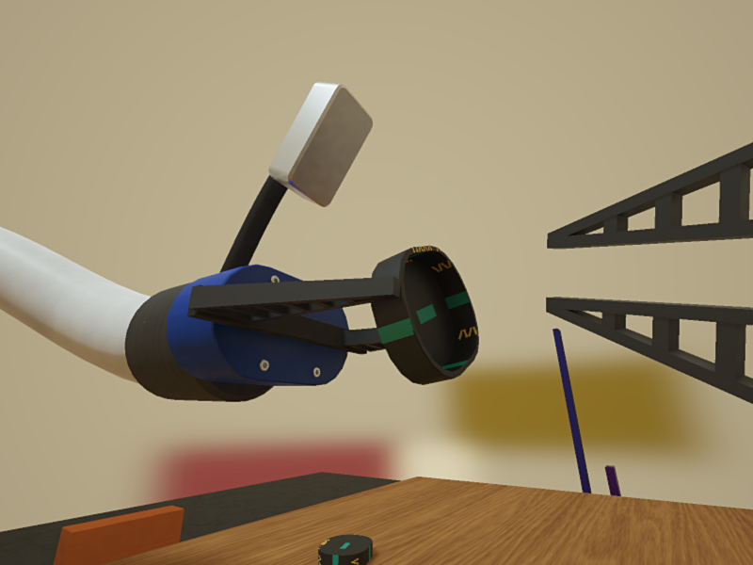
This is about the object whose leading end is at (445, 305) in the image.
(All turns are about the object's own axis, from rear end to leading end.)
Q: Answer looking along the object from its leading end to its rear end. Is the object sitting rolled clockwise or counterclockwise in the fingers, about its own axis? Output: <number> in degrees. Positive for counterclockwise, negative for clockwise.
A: 23.6
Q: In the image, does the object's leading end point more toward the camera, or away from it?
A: toward
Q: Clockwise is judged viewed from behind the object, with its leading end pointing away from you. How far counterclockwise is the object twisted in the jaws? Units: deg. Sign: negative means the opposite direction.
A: -23.6
